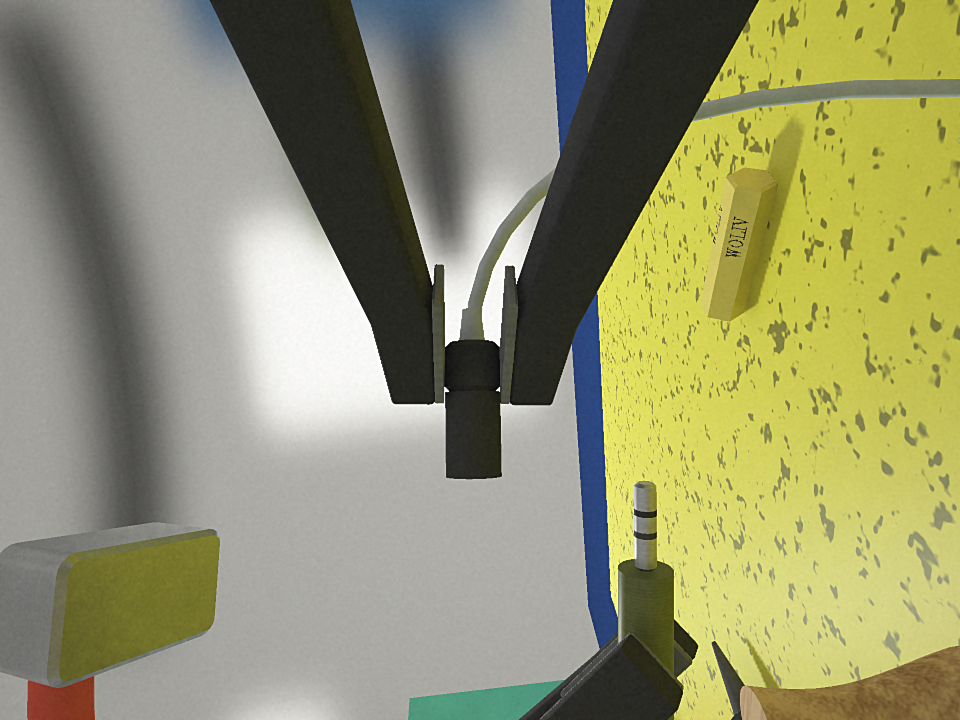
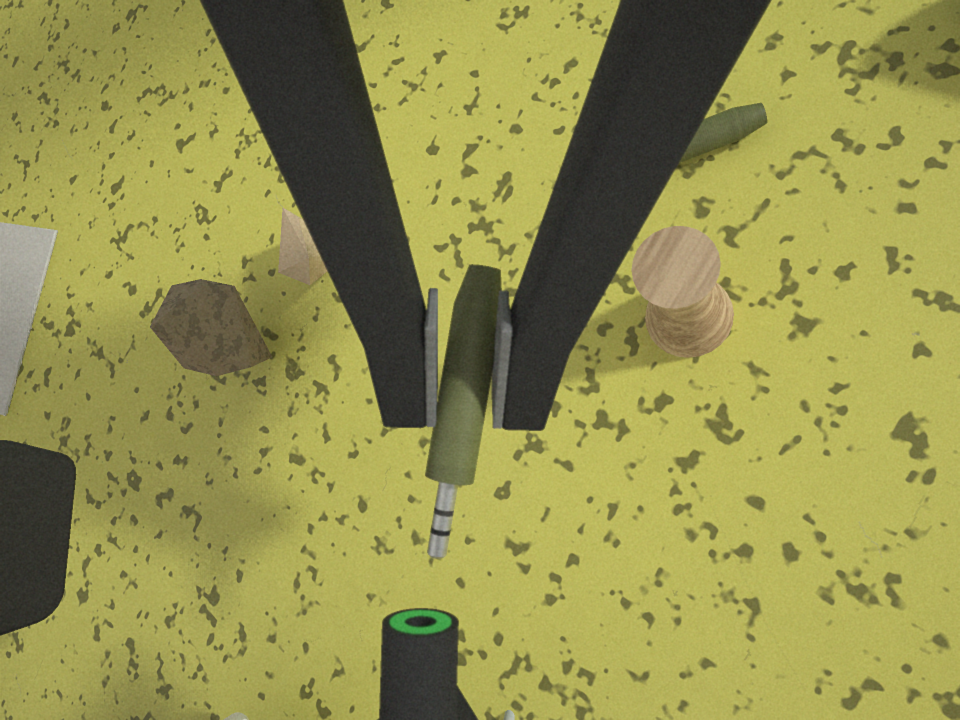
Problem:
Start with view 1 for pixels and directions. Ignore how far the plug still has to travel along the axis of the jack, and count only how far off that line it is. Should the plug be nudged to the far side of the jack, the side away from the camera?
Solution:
Yes
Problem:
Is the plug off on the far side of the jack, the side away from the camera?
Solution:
No
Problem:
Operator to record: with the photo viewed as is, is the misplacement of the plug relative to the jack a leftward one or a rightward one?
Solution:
Rightward
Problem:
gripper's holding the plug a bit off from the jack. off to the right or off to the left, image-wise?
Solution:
to the right
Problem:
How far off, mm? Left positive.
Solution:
-28.6 mm
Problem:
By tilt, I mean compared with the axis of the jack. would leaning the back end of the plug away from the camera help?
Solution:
no
